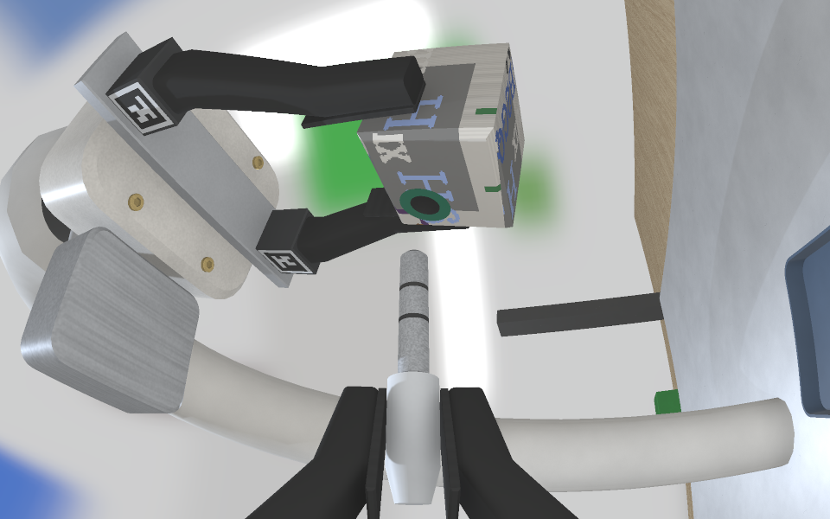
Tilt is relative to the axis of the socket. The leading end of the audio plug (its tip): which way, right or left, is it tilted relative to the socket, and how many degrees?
Left, 12°
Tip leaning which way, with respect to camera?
Away from the camera.
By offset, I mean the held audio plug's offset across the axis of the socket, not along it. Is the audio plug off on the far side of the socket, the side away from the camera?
Yes
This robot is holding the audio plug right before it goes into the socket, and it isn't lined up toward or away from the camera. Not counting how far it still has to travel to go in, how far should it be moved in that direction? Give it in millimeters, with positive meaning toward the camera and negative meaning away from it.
+4.9 mm
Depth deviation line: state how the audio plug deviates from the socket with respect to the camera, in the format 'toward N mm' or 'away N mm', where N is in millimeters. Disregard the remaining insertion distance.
away 4.9 mm
